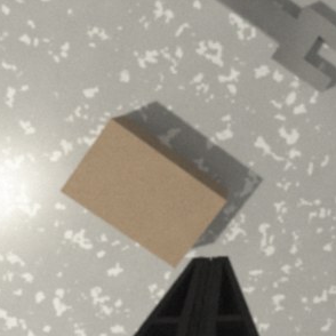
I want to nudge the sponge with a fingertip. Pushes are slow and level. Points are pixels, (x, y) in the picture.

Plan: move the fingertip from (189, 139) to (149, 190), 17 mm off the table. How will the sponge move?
It slides along with almost no turn.
